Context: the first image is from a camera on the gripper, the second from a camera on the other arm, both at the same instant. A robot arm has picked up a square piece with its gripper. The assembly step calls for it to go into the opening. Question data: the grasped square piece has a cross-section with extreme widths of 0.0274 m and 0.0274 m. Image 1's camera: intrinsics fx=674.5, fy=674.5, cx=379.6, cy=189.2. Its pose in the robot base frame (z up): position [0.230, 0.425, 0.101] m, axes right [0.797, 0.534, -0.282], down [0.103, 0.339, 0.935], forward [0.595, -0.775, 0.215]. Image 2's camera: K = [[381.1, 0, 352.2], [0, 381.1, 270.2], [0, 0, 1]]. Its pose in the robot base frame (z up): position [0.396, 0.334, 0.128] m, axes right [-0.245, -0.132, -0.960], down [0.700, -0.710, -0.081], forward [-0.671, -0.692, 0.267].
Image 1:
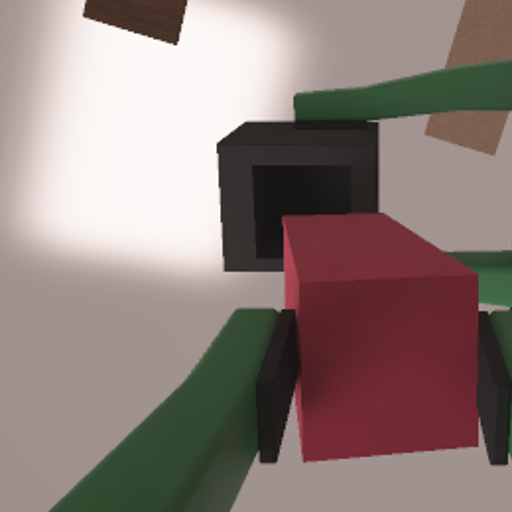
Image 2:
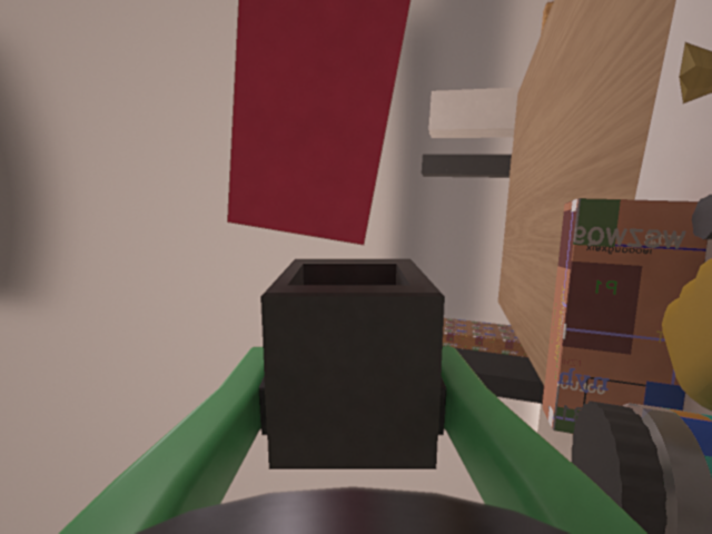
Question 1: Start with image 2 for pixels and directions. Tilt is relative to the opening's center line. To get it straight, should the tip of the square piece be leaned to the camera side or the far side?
Lean it 11° to the camera side.

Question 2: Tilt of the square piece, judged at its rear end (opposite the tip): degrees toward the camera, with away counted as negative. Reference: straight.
11°

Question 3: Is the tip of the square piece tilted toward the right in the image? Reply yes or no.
no

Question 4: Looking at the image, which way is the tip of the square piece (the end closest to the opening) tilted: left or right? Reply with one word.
left

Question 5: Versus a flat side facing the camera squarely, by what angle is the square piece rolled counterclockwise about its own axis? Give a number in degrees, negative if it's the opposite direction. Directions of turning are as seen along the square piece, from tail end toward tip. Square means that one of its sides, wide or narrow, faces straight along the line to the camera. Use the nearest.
-6

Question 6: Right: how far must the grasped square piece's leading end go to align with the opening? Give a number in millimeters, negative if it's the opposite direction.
10.7

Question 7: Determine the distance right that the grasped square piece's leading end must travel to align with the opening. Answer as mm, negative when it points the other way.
10.7

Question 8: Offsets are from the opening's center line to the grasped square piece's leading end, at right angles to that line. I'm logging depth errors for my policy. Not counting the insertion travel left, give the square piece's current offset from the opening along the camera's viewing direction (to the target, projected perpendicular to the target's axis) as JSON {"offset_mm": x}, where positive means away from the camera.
{"offset_mm": -9.6}
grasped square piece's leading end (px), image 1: [334, 264]
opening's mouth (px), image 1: [302, 212]
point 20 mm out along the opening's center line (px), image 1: [293, 234]
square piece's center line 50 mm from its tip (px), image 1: [361, 312]
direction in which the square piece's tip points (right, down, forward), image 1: [-0.17, -0.08, 0.98]
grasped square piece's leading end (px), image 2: [305, 217]
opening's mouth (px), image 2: [349, 272]
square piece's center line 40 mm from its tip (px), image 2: [330, 17]
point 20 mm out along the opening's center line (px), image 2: [349, 196]
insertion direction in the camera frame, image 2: [0.00, 0.98, 0.19]
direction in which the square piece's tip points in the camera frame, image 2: [-0.17, 0.92, 0.36]
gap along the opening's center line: 15.1 mm
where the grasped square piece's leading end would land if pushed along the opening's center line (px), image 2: [306, 281]
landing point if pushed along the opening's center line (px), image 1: [338, 246]
